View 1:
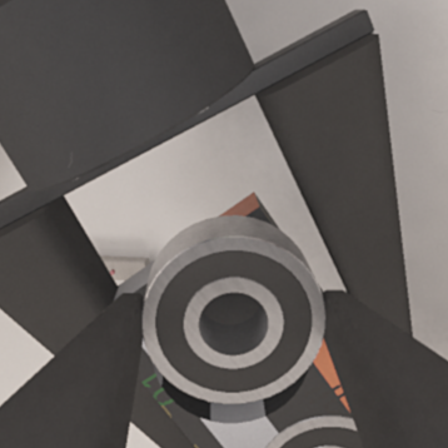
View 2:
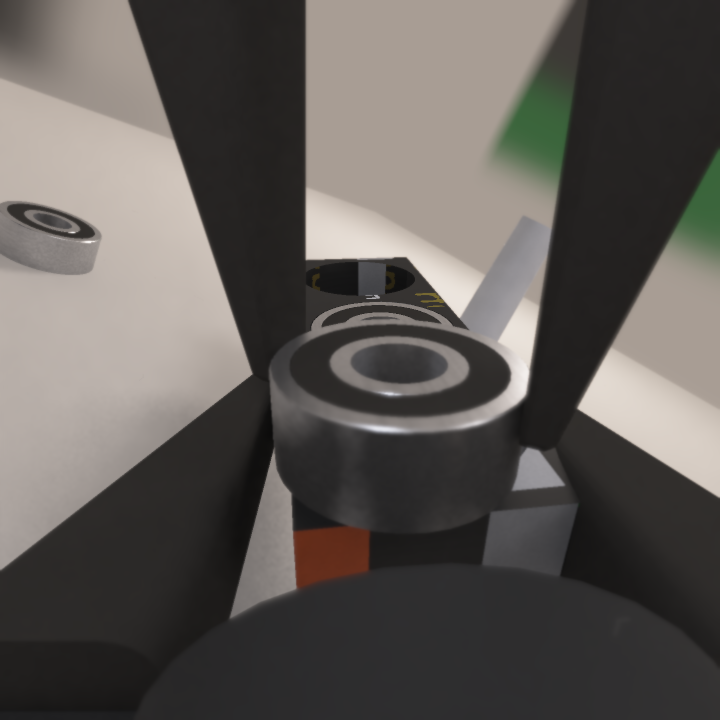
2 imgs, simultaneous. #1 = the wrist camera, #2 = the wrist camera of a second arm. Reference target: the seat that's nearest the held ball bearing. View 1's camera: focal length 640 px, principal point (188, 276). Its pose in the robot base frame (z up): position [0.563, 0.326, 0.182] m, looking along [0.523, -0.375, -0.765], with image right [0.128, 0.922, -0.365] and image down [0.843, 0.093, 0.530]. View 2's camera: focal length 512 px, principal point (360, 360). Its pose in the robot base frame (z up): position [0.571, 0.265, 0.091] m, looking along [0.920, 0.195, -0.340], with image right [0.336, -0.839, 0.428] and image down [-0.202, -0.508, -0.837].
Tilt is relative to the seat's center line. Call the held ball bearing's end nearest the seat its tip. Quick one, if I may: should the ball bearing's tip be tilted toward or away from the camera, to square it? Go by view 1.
Away

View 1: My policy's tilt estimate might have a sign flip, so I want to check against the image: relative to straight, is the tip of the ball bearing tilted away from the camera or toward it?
The tip is tilted toward the camera.

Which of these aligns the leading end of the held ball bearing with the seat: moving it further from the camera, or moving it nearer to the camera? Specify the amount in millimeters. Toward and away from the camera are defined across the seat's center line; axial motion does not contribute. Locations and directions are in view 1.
19.5 mm further

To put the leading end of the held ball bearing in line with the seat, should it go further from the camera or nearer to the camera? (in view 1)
Further
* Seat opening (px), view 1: (231, 354)
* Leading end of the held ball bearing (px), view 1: (229, 296)
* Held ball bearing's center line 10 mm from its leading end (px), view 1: (231, 310)
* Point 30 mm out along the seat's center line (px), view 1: (235, 407)
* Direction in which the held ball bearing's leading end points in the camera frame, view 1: [0.01, -0.36, 0.93]
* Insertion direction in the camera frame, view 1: [0.03, -0.32, 0.95]
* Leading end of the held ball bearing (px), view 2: (394, 448)
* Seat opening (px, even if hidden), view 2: (425, 415)
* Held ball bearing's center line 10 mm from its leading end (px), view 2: (396, 403)
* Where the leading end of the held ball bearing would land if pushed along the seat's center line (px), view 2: (394, 463)
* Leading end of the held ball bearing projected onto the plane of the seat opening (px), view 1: (229, 291)

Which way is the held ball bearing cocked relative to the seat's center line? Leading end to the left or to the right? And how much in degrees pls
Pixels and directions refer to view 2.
0.2° right
